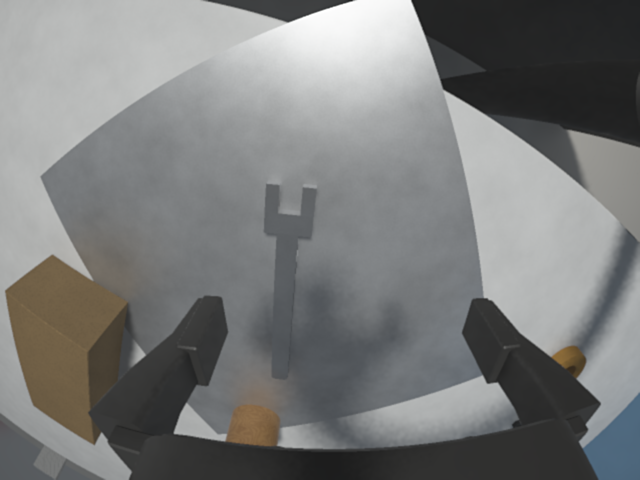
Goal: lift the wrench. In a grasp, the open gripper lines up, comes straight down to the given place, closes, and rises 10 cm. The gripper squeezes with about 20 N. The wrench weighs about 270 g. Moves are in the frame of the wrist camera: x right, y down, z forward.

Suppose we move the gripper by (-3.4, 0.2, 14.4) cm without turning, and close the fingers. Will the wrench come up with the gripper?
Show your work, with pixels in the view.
Open fingertips: (236, 275) and (346, 278)
Their height above the table: 0.6 cm
Way in: clear.
The fingers overlap it by 0.3 cm from their tips.
Width at the pads: 1.7 cm
Once gripped, the pads press on it head-on.
Weight: about 270 g
Center of mass: (284, 289), 1.3 cm horizontally from the middle of where it's gripped
The pads can hold that.
Answer: Yes
